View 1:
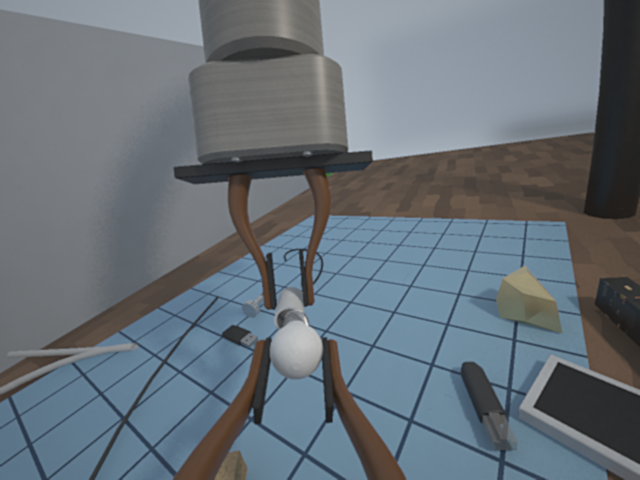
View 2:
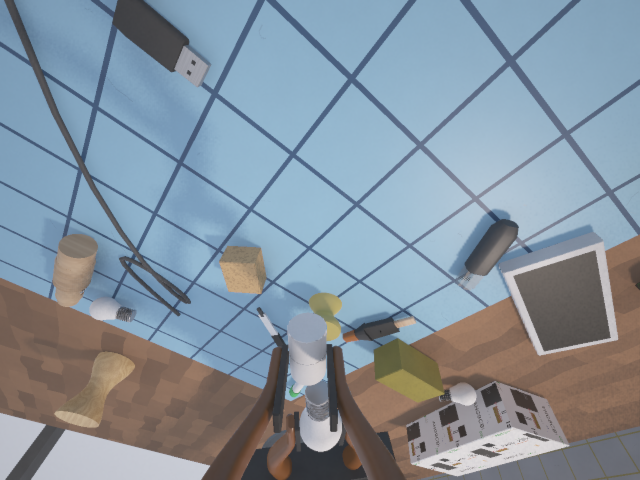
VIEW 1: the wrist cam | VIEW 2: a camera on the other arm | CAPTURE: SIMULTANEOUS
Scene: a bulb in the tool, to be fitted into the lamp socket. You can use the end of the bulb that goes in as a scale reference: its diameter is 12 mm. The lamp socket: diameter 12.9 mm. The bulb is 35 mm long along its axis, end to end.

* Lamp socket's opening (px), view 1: x=289, y=320
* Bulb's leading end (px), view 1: x=295, y=320
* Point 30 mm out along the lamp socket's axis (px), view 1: x=284, y=357
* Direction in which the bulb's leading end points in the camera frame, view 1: [-0.09, -0.18, 0.98]
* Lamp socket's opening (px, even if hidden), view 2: x=308, y=368
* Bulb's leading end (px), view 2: x=318, y=391
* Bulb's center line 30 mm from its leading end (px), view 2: x=321, y=430
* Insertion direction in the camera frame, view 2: [0.01, -0.86, -0.51]
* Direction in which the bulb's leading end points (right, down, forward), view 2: [-0.05, -0.88, -0.47]
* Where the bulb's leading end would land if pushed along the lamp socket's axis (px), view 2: x=318, y=378
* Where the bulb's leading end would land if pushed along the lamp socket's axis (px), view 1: x=296, y=311
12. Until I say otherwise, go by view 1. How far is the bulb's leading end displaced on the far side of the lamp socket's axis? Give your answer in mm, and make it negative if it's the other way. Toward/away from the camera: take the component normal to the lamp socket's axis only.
-5.2
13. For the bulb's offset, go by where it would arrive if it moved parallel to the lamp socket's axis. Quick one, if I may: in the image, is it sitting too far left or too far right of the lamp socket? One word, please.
right
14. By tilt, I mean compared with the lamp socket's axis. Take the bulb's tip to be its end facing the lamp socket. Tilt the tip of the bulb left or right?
Right
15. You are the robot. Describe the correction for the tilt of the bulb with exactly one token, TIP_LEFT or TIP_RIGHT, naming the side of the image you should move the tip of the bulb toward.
TIP_RIGHT
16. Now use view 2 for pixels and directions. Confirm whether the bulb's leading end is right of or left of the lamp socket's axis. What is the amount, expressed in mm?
Right, 4.2 mm
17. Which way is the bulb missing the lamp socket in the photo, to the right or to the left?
It's missing it to the right.
